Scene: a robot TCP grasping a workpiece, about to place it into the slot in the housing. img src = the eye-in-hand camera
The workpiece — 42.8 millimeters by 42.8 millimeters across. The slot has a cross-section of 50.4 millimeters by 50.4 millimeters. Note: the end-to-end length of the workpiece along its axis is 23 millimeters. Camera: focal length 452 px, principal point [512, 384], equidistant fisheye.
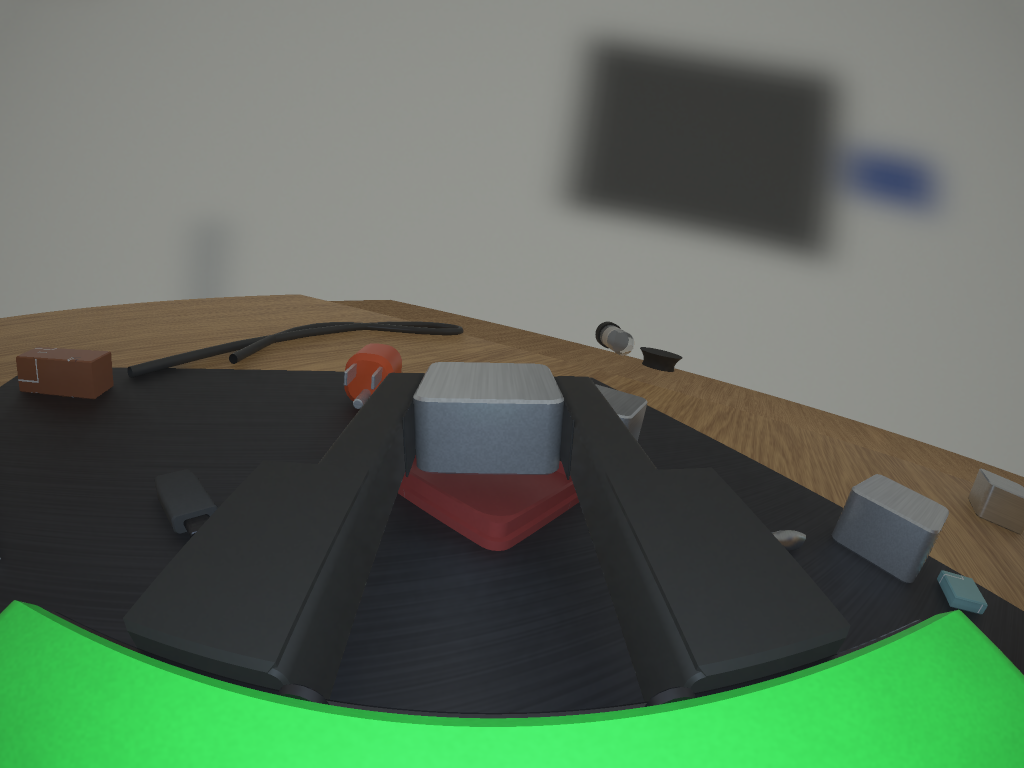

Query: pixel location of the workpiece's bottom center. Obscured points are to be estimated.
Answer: [488, 445]
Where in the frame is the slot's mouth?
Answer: [488, 466]
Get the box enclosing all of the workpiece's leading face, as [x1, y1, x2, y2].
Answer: [417, 421, 557, 475]
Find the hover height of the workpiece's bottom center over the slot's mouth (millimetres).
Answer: 9
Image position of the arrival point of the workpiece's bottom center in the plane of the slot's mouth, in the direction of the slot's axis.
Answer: [484, 470]
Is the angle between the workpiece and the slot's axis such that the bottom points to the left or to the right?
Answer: Right
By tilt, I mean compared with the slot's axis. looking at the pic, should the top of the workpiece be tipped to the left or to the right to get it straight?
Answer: right
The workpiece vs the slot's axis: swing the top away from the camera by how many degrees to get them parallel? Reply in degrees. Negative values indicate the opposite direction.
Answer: 1
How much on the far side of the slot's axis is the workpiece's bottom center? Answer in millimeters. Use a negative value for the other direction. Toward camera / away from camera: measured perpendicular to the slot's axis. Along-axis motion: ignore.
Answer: -4
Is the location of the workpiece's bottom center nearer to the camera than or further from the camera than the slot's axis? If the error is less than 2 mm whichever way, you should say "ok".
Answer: Nearer
